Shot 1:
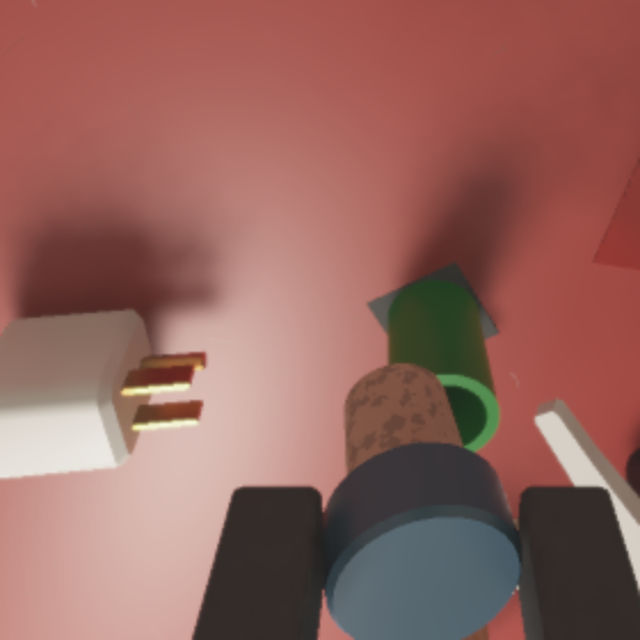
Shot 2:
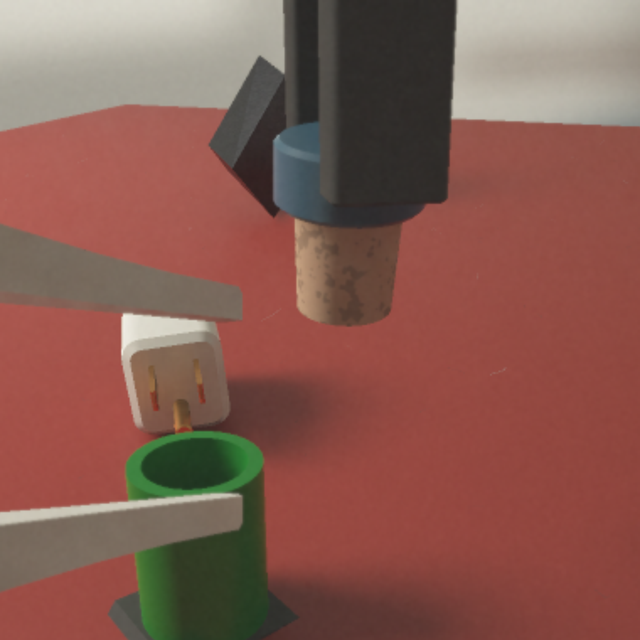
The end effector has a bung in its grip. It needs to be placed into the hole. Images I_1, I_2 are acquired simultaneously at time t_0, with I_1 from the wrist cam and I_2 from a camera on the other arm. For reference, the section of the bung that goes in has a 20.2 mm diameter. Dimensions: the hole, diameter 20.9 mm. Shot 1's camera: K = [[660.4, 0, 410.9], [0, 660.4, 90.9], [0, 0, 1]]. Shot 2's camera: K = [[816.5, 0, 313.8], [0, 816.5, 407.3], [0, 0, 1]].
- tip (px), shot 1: (395, 405)
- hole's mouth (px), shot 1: (444, 418)
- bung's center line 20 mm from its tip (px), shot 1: (413, 503)
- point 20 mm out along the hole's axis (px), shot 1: (452, 495)
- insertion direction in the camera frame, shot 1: [-0.04, -0.34, 0.94]
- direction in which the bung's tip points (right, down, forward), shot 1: [-0.16, -0.33, 0.93]
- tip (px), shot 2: (344, 305)
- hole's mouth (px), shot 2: (194, 462)
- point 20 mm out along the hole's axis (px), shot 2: (187, 367)
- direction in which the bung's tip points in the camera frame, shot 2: [-0.03, 0.85, 0.53]
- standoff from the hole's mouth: 26.4 mm
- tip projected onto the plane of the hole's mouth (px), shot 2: (342, 423)
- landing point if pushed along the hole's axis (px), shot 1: (392, 311)

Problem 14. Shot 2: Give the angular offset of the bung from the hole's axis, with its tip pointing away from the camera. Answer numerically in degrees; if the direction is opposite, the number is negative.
7

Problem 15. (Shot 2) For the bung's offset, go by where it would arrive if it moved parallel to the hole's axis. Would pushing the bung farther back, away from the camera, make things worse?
Yes

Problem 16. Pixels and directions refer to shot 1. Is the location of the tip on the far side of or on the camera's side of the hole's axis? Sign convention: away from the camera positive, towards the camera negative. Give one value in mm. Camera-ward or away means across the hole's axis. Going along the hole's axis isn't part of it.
-32.4

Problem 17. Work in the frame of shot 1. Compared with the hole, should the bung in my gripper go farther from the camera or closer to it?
It should go farther from the camera.
